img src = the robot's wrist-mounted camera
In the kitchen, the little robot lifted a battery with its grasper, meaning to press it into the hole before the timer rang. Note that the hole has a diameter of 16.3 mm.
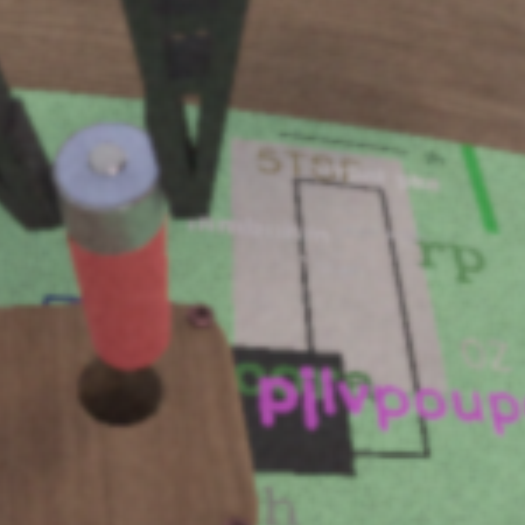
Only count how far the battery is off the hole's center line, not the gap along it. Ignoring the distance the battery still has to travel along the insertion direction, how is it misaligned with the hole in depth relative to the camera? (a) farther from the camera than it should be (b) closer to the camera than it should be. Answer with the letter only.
a
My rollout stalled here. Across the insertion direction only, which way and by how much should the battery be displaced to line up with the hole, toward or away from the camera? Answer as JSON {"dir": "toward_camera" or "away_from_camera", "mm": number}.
{"dir": "toward_camera", "mm": 5.2}
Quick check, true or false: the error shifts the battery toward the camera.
False
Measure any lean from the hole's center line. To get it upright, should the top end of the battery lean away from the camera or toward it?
away
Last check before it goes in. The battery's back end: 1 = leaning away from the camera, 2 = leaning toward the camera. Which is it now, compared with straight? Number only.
2
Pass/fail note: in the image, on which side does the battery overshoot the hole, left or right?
Right
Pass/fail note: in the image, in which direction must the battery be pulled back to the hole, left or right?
Left
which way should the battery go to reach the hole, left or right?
left
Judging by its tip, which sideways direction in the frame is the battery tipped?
Right
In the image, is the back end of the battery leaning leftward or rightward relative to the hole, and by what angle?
Leftward, 6°
